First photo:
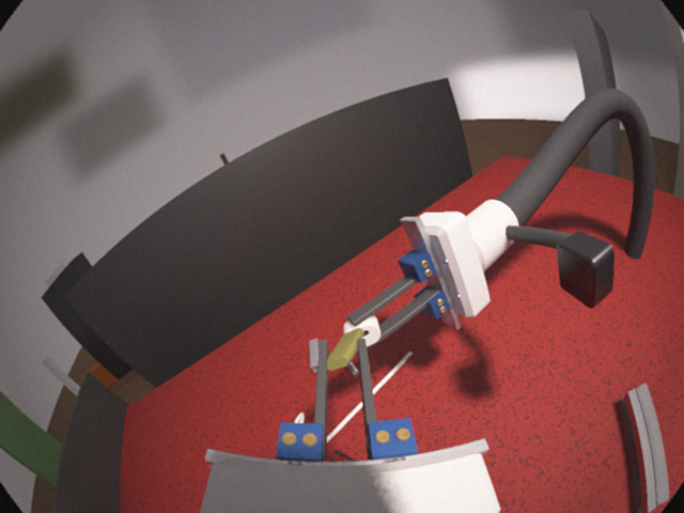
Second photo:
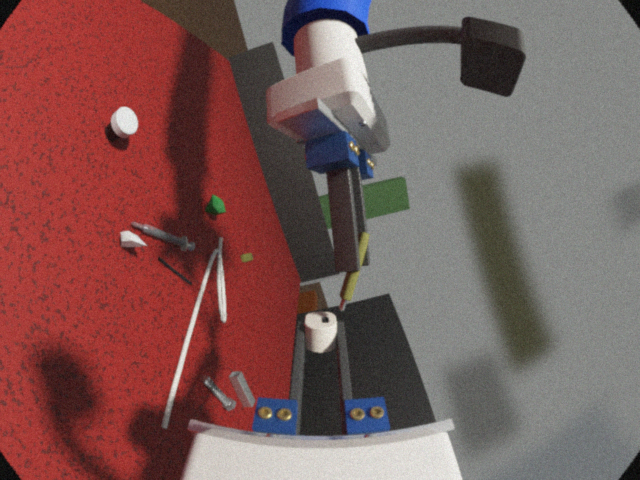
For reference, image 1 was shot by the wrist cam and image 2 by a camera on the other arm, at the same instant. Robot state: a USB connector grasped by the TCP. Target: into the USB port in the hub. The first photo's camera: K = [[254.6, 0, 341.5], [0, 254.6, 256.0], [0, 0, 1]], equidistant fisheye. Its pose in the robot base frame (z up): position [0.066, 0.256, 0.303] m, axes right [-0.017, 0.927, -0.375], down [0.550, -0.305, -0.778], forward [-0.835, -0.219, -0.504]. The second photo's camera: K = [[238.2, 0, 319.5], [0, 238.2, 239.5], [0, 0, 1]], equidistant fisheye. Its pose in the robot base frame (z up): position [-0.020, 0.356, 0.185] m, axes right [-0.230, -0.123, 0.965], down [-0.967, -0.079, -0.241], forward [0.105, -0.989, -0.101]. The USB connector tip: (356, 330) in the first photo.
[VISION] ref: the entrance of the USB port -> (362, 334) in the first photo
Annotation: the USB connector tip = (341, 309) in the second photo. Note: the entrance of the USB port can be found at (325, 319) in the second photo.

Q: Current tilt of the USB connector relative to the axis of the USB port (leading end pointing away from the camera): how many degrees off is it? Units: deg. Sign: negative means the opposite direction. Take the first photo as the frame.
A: +14.1
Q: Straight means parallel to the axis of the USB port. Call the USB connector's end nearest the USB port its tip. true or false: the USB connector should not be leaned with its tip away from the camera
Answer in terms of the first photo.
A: true
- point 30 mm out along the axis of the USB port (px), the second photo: (324, 272)
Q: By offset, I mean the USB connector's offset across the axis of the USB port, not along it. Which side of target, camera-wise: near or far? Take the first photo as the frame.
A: Near.
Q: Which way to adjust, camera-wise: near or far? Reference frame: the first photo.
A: Far.
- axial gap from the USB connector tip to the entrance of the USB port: 6.5 mm
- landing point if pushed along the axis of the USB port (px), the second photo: (341, 319)
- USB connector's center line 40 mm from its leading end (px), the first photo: (340, 357)
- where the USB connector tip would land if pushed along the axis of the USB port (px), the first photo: (355, 325)
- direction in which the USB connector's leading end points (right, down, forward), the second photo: [-0.29, 0.95, -0.10]
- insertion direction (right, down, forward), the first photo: [-0.02, -0.31, 0.95]
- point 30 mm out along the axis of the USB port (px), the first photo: (366, 361)
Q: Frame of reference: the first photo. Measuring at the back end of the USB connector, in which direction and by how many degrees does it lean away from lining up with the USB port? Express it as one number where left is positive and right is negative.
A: +14.2°
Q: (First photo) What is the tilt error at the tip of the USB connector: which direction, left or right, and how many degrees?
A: Right, 14.2°
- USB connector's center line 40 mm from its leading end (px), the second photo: (360, 246)
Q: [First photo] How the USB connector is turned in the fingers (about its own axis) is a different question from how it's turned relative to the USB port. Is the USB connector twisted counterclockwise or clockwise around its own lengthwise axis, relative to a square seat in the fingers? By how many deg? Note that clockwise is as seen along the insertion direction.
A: counterclockwise, 26.2°
